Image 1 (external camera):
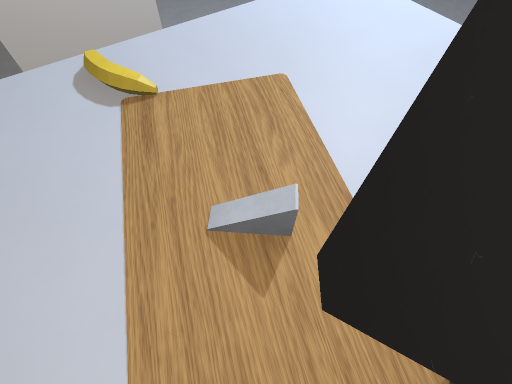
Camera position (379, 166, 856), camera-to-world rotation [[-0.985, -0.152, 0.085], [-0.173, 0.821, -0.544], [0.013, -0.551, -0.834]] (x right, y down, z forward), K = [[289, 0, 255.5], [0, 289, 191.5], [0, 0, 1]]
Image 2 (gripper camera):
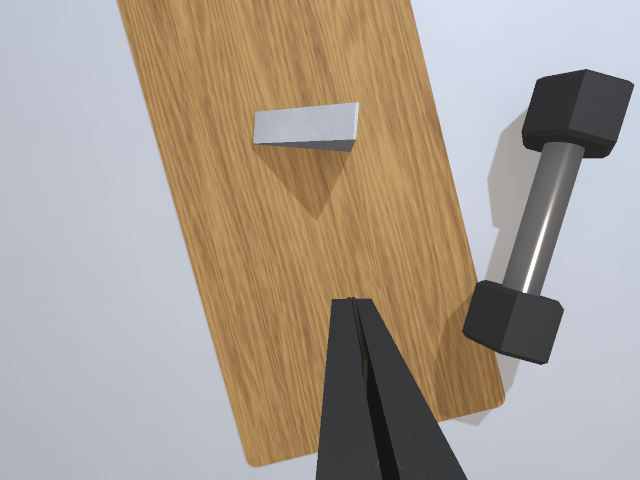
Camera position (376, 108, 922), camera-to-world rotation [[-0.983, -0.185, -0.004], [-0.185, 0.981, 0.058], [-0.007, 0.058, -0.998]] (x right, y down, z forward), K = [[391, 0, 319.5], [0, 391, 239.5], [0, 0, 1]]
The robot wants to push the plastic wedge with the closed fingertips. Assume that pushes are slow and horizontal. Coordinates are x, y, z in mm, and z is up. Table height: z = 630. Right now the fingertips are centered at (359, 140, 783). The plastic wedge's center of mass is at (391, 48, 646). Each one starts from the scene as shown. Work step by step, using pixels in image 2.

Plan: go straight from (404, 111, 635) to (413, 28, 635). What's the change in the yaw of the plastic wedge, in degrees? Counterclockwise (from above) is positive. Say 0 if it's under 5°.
Center of mass: (317, 128)
Path: (284, 213) to (292, 98)
Looking along the push, its line passes 20 mm left of the center of mass.
Pushing on the left turns it clockwise.
Answer: -57

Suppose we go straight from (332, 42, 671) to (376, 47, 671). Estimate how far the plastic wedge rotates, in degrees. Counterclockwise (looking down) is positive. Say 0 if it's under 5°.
Center of mass: (317, 128)
Path: (410, 126) to (339, 120)
The line of the push goes through the center of mass.
That leaves almost no lever to turn it.
Answer: 0

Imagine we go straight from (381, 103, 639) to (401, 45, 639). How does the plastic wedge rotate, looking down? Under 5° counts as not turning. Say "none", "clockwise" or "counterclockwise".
Center of mass: (317, 128)
Path: (317, 209) to (304, 123)
Looking along the push, its line passes 8 mm left of the center of mass.
Pushing on the left turns it clockwise.
Answer: clockwise

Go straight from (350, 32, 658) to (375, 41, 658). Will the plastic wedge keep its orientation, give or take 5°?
Center of mass: (317, 128)
Path: (381, 111) to (343, 117)
Looking along the push, its line passes 2 mm right of the center of mass.
That leaves almost no lever to turn it.
Answer: Yes
